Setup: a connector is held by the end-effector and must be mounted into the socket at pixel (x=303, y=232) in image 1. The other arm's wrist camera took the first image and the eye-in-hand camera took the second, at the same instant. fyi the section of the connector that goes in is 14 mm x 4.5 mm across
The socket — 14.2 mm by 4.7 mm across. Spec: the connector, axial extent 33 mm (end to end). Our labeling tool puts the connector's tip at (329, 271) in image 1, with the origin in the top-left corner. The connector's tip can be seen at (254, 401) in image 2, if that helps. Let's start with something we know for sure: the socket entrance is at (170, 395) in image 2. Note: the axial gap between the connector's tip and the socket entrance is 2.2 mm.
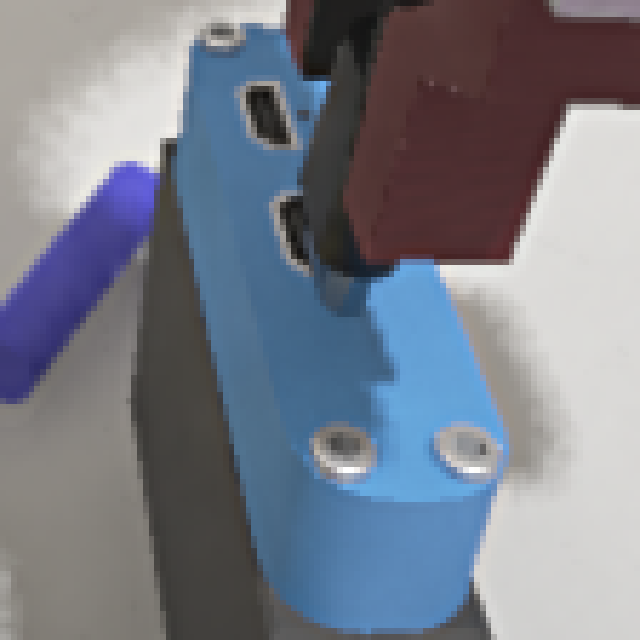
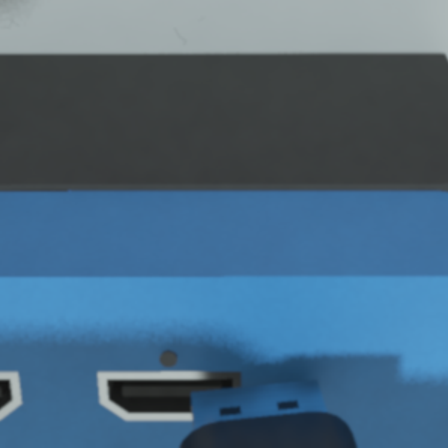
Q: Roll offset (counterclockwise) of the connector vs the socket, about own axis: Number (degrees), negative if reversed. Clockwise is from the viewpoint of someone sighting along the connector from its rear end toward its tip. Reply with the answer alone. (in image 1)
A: 0
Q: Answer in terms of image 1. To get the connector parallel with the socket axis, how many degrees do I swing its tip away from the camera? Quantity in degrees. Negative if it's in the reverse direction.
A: -8
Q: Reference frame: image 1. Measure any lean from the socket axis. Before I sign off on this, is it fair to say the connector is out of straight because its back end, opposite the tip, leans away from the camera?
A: No
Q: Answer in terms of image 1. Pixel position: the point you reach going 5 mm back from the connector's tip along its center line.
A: (339, 243)
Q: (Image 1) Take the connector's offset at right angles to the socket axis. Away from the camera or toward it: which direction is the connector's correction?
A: Away from the camera.
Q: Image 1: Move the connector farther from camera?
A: Yes
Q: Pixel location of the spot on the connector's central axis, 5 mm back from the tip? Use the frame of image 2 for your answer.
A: (260, 430)
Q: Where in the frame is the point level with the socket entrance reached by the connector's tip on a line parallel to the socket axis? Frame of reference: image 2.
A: (255, 389)
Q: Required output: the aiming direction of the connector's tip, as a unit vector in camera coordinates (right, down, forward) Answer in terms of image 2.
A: [-0.16, -0.28, 0.95]
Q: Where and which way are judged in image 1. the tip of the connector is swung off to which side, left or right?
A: left
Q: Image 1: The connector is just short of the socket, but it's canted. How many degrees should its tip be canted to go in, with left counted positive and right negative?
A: -6°
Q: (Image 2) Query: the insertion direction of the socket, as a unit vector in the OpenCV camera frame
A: [0.00, -0.34, 0.94]
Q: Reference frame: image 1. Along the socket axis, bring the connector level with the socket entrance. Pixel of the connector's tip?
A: (326, 284)
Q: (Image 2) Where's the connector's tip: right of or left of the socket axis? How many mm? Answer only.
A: Right, 9 mm
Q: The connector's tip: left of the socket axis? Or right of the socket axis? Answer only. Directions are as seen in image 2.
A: Right
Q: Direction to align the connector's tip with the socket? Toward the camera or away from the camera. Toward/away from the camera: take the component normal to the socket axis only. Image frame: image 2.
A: Away
